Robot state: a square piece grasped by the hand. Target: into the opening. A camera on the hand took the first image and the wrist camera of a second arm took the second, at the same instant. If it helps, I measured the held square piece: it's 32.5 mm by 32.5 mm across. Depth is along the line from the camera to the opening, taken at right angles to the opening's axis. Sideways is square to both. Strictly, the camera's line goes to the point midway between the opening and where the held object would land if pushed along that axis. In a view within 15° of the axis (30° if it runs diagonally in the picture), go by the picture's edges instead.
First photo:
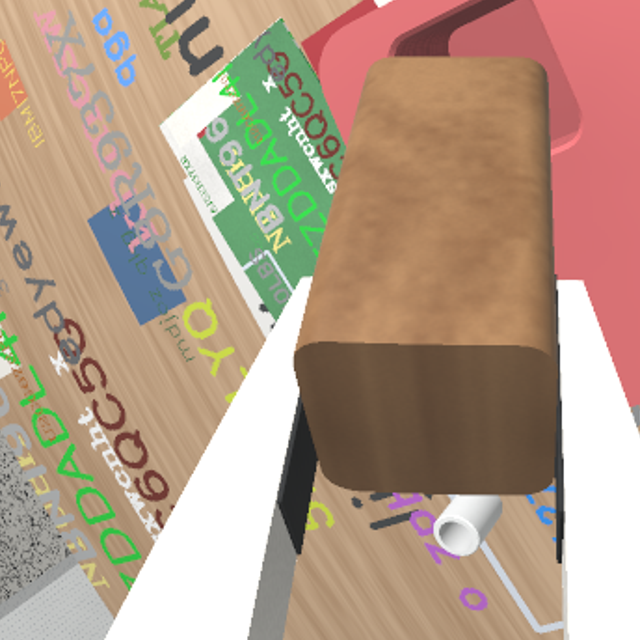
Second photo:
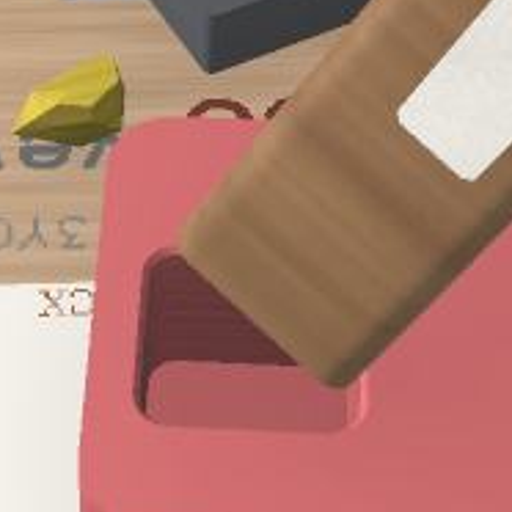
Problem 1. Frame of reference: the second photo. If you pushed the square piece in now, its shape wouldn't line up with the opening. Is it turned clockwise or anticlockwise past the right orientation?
It's turned clockwise past it.
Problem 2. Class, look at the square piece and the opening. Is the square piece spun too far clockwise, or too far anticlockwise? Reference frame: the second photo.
clockwise
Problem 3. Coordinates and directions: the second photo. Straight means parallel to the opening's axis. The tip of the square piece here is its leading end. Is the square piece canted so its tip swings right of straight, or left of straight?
Left
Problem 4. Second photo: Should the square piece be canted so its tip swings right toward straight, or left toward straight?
Right
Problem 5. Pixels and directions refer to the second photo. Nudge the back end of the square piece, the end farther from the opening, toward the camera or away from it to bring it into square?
Toward the camera
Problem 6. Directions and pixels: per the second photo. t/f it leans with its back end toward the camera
false
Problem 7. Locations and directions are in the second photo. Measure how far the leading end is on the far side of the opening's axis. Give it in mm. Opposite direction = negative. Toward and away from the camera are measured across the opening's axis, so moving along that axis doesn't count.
-0.3
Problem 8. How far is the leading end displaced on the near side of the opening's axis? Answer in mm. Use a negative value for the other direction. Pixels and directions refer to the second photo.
0.3
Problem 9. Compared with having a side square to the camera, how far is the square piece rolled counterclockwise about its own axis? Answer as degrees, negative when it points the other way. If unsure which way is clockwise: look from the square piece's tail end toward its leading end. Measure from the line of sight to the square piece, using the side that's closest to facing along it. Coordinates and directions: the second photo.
0
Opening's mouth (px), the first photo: [482, 90]
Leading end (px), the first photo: [459, 133]
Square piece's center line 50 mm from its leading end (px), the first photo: [438, 335]
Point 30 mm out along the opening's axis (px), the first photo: [417, 113]
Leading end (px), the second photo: [298, 269]
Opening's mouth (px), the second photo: [252, 336]
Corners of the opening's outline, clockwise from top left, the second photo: [150, 248], [360, 258], [361, 430], [137, 419]
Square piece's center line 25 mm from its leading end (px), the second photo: [397, 161]
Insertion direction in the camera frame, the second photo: [-0.01, 0.65, 0.76]
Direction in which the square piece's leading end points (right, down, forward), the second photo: [-0.51, 0.61, 0.61]
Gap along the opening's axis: 16.8 mm
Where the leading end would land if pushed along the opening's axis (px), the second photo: [292, 340]
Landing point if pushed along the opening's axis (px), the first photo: [492, 118]
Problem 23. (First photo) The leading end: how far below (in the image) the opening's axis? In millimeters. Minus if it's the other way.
6.0
